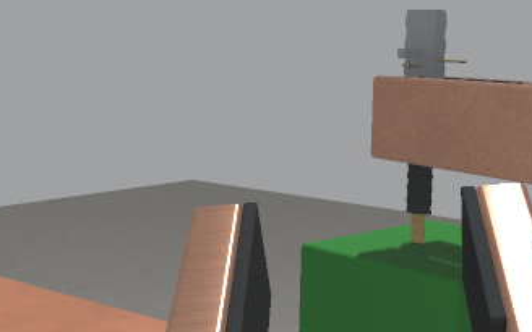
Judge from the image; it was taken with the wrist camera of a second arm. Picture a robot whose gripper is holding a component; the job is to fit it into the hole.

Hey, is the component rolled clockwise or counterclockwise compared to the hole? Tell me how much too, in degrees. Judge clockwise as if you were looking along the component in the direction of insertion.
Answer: Hard to tell from this view: probably between 19° clockwise and 31° counterclockwise. A closer look or another angle would help.

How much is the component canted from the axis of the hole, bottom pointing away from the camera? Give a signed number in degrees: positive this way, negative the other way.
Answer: 0

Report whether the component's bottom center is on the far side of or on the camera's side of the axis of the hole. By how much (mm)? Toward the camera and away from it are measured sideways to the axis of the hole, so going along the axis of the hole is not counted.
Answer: Camera's side, 0.1 mm

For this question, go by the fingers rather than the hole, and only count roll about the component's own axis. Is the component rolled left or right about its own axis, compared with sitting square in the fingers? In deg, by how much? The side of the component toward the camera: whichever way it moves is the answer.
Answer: Can't tell exactly from this view: somewhere between 1° left and 49° right. I'd look again from closer, or from another side.
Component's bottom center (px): (417, 242)
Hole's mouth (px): (417, 243)
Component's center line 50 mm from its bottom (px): (425, 41)
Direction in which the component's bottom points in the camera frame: [-0.04, 1.00, 0.07]
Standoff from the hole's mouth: 0.2 mm
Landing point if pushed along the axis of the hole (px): (417, 243)
